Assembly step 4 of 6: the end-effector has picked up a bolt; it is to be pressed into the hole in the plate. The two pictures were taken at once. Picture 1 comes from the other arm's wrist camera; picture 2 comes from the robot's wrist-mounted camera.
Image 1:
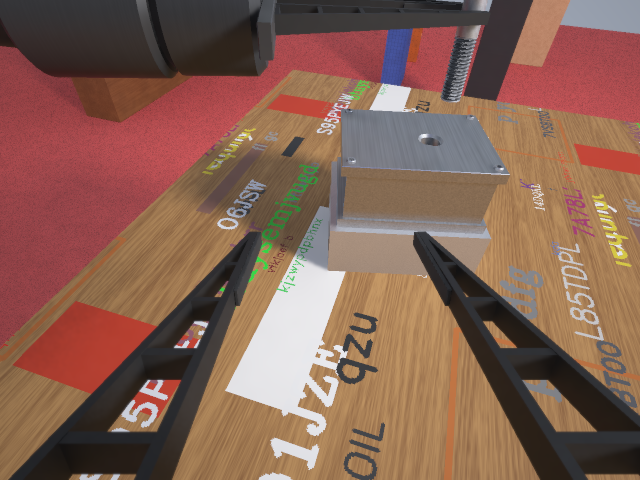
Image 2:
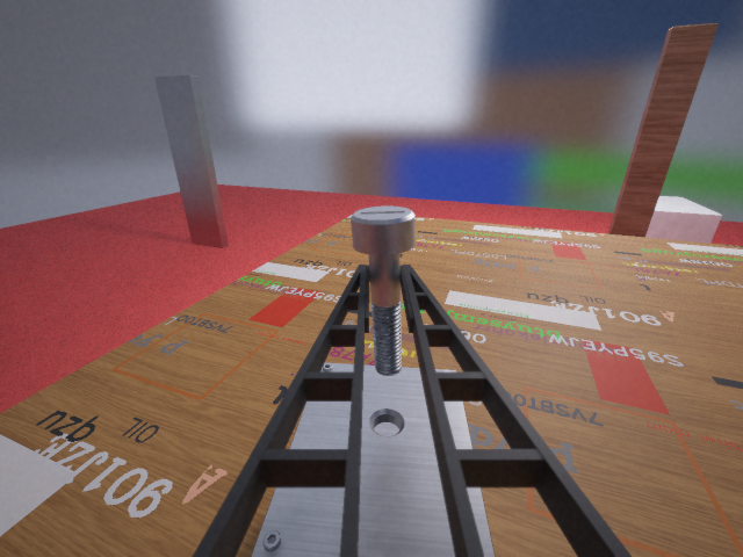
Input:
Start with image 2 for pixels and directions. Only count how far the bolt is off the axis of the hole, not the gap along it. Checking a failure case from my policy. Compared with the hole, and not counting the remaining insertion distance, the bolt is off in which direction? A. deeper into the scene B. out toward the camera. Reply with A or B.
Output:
A
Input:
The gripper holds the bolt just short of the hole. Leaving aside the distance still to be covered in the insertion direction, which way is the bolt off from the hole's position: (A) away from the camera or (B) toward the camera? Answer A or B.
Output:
A
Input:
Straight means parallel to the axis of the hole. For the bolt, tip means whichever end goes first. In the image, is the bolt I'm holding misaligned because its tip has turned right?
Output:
Yes
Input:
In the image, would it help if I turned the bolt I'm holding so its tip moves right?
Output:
No
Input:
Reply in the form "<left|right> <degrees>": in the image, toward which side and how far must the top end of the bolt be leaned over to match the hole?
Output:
right 2.9
